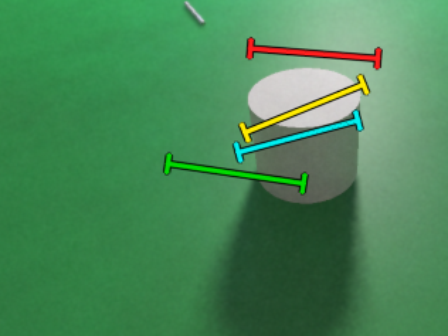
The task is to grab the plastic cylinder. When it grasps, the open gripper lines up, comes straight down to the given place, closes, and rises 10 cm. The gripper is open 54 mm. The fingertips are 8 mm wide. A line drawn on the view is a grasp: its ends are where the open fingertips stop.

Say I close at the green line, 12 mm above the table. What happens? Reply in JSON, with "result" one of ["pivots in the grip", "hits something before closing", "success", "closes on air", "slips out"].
{"result": "hits something before closing"}
